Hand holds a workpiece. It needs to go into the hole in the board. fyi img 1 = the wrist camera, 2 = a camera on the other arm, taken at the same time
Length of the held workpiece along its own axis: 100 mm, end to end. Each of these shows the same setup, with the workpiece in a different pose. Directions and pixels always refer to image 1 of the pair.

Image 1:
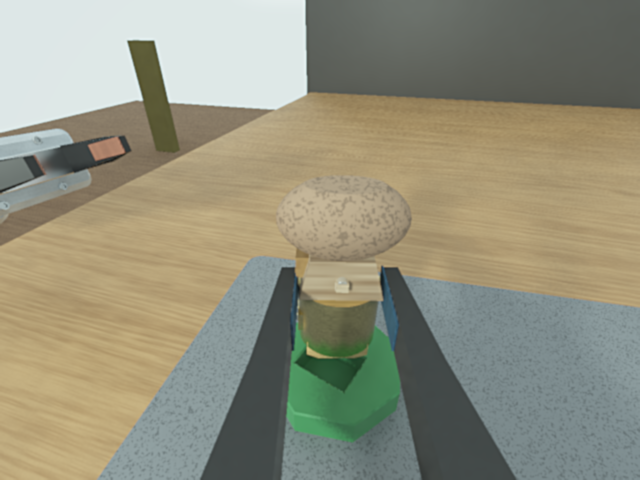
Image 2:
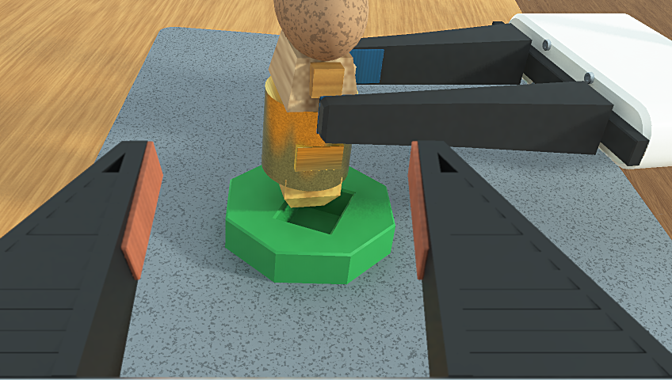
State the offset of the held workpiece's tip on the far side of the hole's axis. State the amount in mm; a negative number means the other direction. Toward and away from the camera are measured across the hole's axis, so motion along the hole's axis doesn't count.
5.7
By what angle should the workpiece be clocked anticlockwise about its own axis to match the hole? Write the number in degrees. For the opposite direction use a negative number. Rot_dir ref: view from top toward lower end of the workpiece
-34
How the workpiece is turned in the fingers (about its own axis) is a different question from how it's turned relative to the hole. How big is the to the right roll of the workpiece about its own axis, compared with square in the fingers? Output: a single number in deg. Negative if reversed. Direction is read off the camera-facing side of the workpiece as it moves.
0
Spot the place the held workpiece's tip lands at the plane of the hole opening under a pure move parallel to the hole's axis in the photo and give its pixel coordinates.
[335, 351]

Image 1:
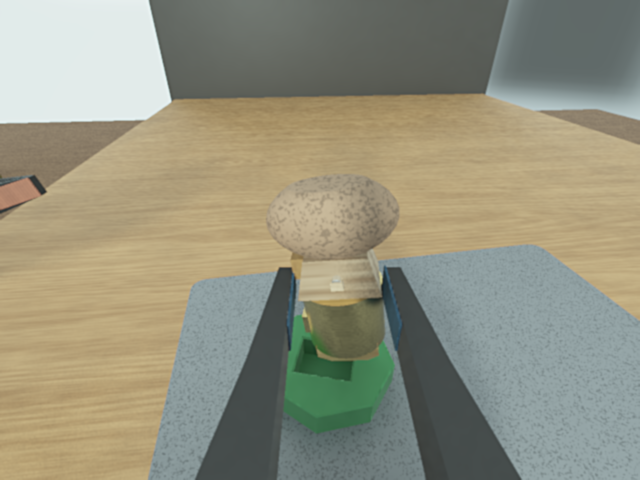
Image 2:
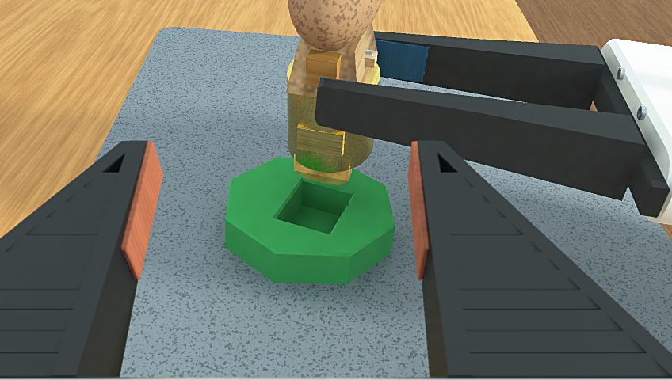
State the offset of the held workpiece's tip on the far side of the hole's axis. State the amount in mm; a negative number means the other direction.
-2.0
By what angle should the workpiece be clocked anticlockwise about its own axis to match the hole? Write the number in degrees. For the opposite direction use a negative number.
-6
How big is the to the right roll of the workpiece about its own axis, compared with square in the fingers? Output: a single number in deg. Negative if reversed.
-5
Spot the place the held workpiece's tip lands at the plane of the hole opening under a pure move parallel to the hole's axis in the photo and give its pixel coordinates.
[349, 361]
